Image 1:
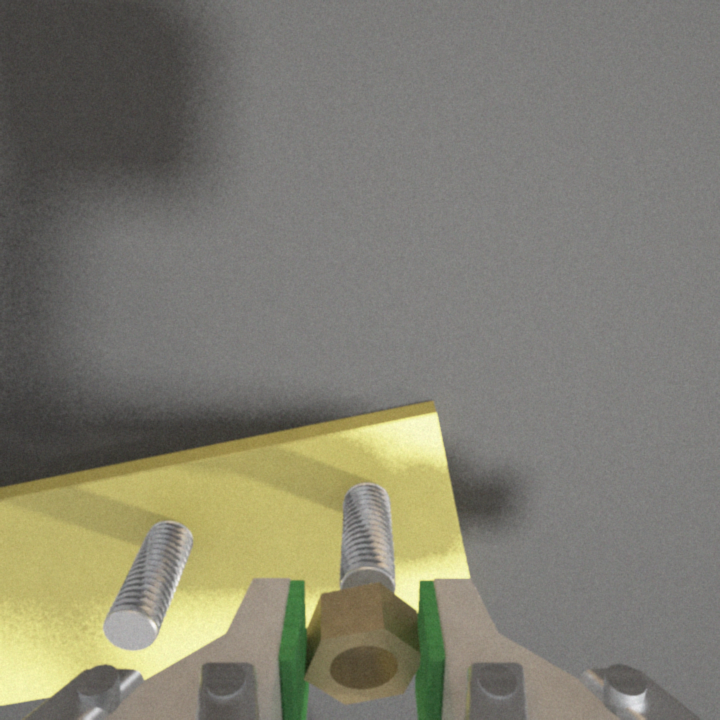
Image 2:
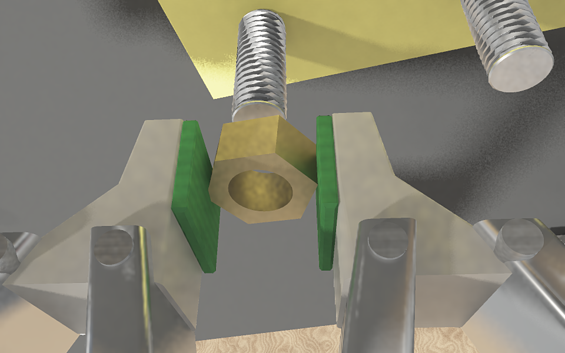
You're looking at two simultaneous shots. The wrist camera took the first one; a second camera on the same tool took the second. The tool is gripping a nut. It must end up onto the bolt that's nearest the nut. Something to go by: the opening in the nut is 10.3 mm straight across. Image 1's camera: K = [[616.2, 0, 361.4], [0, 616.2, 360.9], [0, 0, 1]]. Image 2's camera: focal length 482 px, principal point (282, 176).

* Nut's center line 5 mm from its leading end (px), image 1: (362, 647)

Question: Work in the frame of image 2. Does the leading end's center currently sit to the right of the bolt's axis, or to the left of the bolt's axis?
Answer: Right

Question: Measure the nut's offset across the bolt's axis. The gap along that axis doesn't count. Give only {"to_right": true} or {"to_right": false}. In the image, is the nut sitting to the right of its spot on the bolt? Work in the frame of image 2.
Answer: {"to_right": true}
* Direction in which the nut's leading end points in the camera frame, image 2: [0.06, -0.75, 0.66]
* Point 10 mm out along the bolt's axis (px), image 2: (257, 167)
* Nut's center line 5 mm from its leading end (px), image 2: (262, 175)
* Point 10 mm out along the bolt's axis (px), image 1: (368, 636)
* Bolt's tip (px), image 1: (367, 590)
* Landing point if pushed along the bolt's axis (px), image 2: (265, 122)
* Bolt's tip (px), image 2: (259, 121)

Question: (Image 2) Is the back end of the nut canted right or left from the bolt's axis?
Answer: Left

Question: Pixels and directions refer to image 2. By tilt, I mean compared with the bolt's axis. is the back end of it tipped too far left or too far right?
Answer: left
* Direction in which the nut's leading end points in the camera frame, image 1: [-0.06, -0.49, 0.87]
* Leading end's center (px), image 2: (265, 152)

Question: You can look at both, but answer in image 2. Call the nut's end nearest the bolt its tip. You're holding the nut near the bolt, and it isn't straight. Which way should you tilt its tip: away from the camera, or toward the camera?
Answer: toward

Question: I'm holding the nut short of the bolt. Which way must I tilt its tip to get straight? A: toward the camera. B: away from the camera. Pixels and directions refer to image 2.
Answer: A
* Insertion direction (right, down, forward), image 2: [0.00, -0.82, 0.57]
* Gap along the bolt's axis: 6.8 mm
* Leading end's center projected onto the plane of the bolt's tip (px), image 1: (360, 588)
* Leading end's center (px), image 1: (360, 619)

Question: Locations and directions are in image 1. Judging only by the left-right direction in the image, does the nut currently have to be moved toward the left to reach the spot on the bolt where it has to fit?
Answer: No
